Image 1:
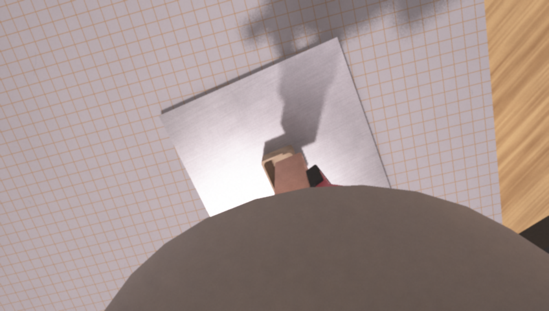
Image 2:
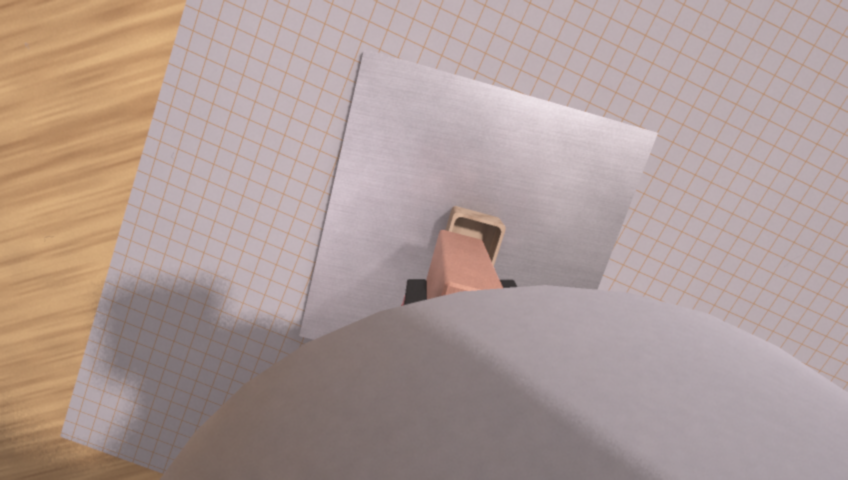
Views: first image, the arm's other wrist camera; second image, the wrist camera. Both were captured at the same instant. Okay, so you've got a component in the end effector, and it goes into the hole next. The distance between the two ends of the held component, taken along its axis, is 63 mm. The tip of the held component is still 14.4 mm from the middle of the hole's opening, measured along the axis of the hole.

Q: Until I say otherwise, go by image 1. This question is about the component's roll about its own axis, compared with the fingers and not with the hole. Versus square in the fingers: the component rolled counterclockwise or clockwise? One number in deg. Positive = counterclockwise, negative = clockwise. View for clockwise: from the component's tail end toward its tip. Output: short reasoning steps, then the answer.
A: Across its tip, its midline runs from x=282, y=178 to x=306, y=168
Square in the fingers, that would run from x=284, y=180 to x=304, y=165
So it's rolled about 14° clockwise
Answer: -14
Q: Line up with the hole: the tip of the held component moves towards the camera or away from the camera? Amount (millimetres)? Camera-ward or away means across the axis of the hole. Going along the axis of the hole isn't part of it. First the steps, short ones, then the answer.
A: Image 1: tip at x=294, y=173, hole at x=284, y=174
Image 2: tip at x=454, y=260, hole at x=471, y=249
Let g be the gap along the axis, d the offset away from image 1's camera, and s the offset to the right in image 1
s ≈ 6.6 mm
In image 1 it looks -0.2 mm out along the axis: 0.31 g + 0.95 d - 0.05 s = -0.2
In image 2 it looks 2.0 mm out along the axis: 0.28 g - 0.62 d - 0.73 s = 2.0
Solving: g = 14.3 mm, d = -4.5 mm
Answer: 4.5 mm away
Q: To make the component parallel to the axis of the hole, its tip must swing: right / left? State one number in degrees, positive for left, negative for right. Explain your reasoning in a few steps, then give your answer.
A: Tip at x=294, y=173
20 mm back along its center line: x=296, y=184
If it were straight, that would be at x=296, y=184
The difference has a component of 0.0 px right
At about 1.82 px/mm, that's 0.0 / 1.82 = 0.0 mm
Its tail end leans asin(0.0 / 20) = 0° that way
Answer: 0
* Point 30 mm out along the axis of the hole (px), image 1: x=285, y=190
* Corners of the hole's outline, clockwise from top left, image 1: x=262, y=163, x=291, y=151, x=305, y=185, x=277, y=196
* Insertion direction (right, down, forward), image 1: [0.01, -0.25, 0.97]
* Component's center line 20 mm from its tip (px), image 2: x=457, y=276
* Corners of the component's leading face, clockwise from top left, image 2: x=441, y=231, x=480, y=241, x=466, y=288, x=428, y=279
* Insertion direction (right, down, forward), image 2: [0.01, -0.25, 0.97]
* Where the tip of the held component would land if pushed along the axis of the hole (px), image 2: x=452, y=250
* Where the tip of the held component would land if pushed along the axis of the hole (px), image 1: x=293, y=166
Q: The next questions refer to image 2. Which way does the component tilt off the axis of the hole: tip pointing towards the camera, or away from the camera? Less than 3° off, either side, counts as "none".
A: none
